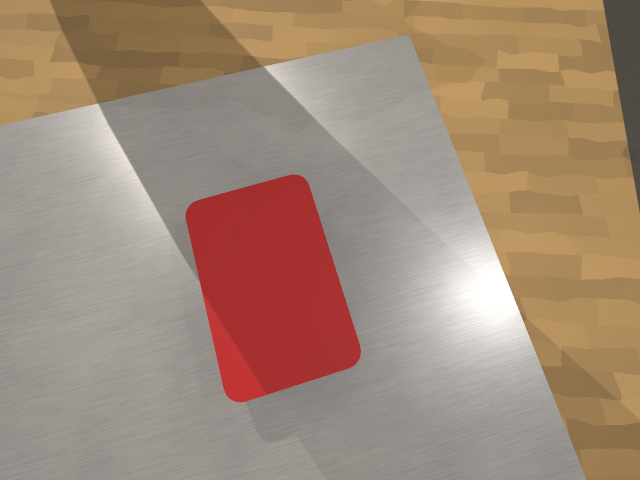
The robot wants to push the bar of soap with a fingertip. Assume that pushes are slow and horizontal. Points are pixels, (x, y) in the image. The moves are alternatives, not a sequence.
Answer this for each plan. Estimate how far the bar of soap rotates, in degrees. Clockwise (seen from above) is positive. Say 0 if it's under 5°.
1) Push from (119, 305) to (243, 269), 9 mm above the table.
20
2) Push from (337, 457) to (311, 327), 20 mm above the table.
-13
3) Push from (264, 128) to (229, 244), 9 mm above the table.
-22
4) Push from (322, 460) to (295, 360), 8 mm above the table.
0
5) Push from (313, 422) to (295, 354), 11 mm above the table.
0
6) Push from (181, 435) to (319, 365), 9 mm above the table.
-36
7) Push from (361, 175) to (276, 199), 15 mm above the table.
-22
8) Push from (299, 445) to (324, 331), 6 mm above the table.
-22
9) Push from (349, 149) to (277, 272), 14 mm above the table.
-22
